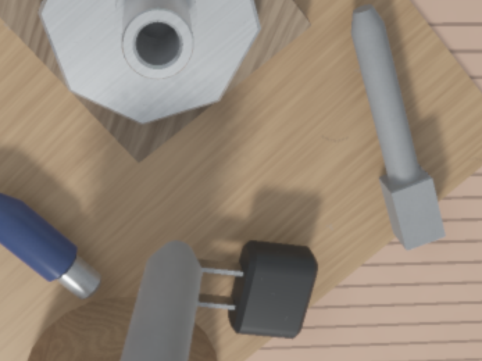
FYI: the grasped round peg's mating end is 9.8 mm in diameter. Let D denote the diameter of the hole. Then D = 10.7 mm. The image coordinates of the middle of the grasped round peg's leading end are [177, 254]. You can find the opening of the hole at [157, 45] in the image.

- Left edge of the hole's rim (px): [135, 46]
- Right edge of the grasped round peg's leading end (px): [193, 255]
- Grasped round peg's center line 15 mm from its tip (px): [166, 302]
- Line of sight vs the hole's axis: 18 degrees
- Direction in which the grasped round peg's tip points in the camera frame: [0.14, -0.56, 0.82]
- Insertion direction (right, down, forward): [-0.01, -0.56, 0.83]
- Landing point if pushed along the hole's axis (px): [165, 86]
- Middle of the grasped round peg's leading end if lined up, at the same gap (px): [166, 201]
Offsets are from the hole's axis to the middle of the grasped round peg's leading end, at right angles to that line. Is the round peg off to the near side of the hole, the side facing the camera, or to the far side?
far
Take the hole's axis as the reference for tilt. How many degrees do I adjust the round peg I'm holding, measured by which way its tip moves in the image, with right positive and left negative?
-8°
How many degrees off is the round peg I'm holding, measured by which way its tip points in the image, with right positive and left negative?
8°
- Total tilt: 8 degrees
